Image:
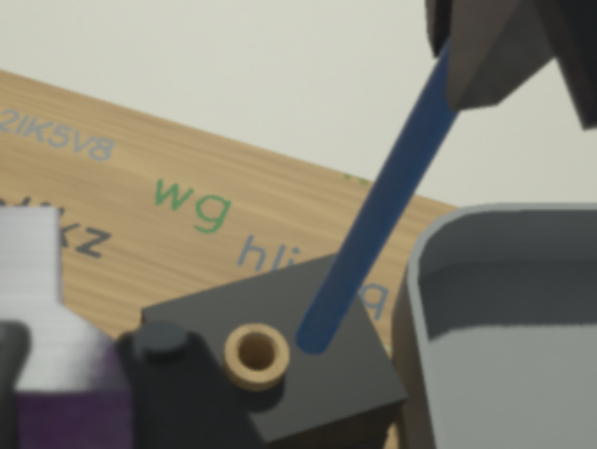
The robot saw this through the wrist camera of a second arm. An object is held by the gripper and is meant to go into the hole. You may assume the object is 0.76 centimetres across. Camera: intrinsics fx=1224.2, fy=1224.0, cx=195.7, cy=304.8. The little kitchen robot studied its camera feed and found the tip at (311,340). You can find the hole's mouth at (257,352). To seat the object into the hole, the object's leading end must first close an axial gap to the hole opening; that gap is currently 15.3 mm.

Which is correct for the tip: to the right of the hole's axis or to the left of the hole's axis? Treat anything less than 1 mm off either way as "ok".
Right
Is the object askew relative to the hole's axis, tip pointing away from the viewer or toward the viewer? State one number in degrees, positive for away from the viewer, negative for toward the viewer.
-8
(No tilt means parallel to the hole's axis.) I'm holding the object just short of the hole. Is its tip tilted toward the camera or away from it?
Toward the camera.
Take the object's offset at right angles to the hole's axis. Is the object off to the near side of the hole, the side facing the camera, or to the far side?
near
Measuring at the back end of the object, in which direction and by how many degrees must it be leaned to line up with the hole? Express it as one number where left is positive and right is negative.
+5°
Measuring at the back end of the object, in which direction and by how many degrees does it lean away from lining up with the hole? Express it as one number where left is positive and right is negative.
-5°
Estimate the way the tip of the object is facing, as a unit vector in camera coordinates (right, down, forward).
[-0.22, 0.56, 0.80]
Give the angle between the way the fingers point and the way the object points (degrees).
16°
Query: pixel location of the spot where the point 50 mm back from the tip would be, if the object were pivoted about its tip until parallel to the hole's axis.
(356,216)
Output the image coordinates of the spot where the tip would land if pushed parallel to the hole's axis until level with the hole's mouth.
(300,370)
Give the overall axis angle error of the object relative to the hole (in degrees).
10°
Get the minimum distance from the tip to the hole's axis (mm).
10.7 mm
